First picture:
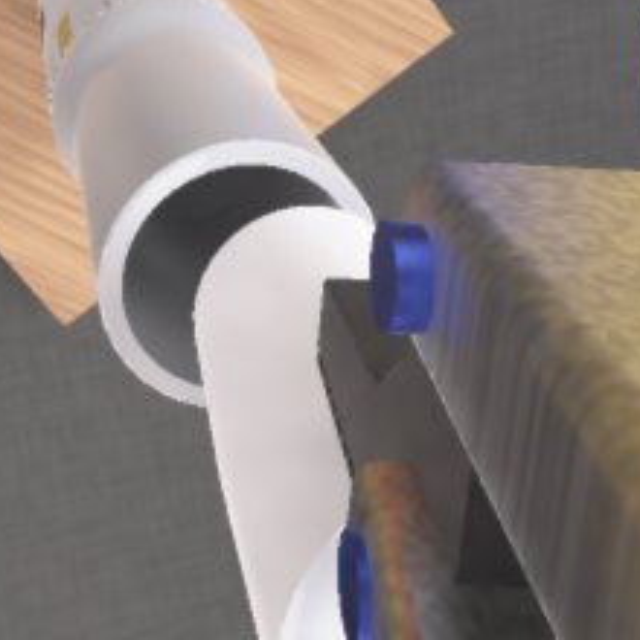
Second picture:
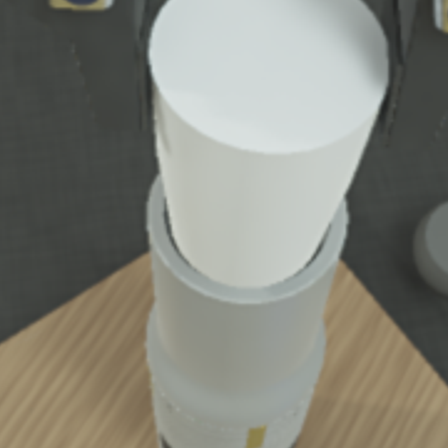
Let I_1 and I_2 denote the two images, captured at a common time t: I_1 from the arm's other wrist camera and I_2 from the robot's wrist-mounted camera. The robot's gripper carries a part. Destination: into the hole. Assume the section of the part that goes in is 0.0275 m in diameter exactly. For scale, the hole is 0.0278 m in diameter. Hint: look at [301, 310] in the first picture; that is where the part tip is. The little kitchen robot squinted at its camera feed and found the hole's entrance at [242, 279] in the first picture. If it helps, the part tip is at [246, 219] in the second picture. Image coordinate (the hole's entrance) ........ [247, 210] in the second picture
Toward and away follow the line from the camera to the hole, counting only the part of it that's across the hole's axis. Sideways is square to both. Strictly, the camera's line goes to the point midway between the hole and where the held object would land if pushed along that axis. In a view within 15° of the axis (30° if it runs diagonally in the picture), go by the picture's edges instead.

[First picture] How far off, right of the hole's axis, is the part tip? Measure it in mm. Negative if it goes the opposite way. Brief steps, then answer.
Tip at [301, 310], hole at [242, 279]
Gap along the axis ≈ 6.3 mm
Pushed straight in, it lands at [285, 280]
Its miss has a component of 38.1 px right
Scale that way ≈ 8.79 px/mm
Offset = 38.1 / 8.79 = 4.3 mm
So: 4.3
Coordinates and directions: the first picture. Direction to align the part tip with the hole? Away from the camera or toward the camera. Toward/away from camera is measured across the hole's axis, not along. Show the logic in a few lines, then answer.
The first picture: tip at [301, 310], hole at [242, 279]
The second picture: tip at [246, 219], hole at [247, 210]
Let g be the gap along the axis, d the offset away from the first picture's camera, and s the offset to the right in the first picture
s ≈ 4.3 mm
In the first picture it looks 5.4 mm out along the axis: 0.53 g + 0.85 d - 0.03 s = 5.4
In the second picture it looks -1.3 mm out along the axis: 0.48 g - 0.44 d - 0.76 s = -1.3
Solving: g = 6.4 mm, d = 2.5 mm
So: Toward
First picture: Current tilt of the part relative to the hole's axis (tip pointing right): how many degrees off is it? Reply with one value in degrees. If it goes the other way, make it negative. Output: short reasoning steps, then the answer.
Tip at [301, 310]
10 mm back along its center line: [331, 362]
If it were straight, that would be at [331, 365]
The difference has a component of 1.2 px right
At about 10.2 px/mm, that's 1.2 / 10.2 = 0.1 mm
Its tail end leans asin(0.1 / 10) = 1° that way, so its tip points left
So: -1
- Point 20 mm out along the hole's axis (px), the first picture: [291, 388]
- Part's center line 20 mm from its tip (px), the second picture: [256, 151]
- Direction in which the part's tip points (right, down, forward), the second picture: [-0.04, 0.46, 0.89]
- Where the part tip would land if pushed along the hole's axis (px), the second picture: [245, 237]
